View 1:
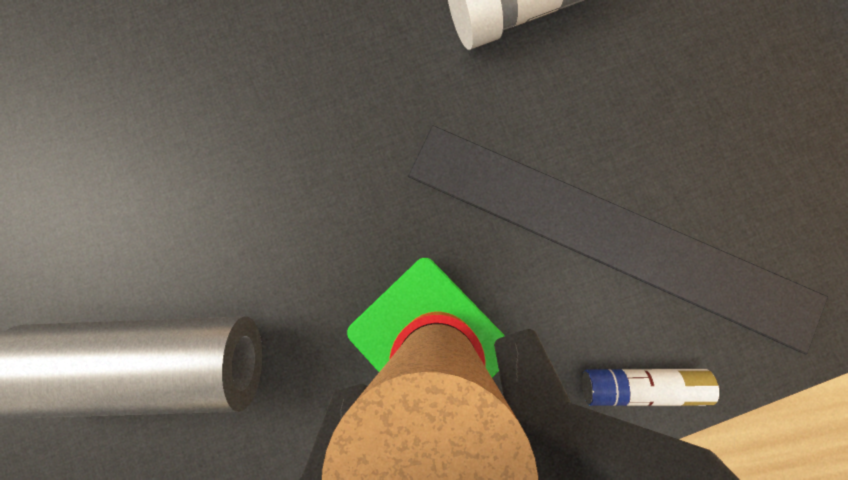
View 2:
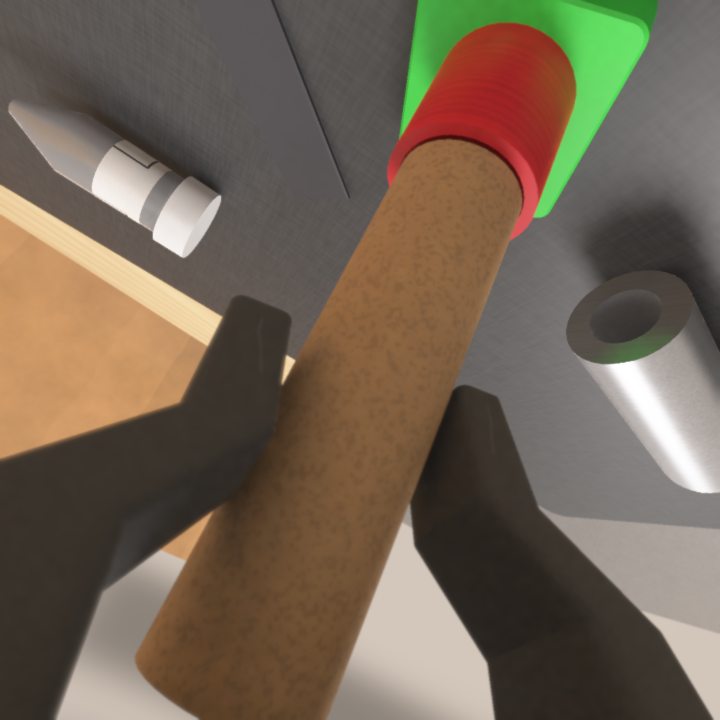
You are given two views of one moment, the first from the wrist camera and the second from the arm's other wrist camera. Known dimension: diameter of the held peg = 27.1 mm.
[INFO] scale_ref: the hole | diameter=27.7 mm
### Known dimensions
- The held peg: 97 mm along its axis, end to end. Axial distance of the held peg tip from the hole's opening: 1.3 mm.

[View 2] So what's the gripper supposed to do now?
It's lined up and straight, so guide it straight in.
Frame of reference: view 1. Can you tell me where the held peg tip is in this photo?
(437, 364)
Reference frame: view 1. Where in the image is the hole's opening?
(437, 363)
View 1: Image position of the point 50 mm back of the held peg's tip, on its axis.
(435, 398)
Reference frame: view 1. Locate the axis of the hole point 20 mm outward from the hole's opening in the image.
(436, 373)
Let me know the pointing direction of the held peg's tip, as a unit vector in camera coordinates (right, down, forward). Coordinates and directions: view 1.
[0.04, 0.12, 0.99]
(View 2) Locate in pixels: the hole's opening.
(458, 192)
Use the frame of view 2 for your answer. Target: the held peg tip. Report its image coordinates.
(457, 196)
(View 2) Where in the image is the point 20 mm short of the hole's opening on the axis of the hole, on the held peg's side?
(426, 262)
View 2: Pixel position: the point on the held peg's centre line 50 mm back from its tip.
(364, 397)
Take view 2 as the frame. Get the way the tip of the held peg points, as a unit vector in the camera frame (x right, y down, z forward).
[0.40, -0.83, 0.38]
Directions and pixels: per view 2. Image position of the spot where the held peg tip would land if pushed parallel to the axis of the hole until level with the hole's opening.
(459, 192)
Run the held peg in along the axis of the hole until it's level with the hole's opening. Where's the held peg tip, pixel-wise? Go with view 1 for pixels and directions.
(437, 364)
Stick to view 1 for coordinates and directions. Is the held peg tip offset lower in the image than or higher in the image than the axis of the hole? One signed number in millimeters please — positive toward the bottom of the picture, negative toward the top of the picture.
+0.2
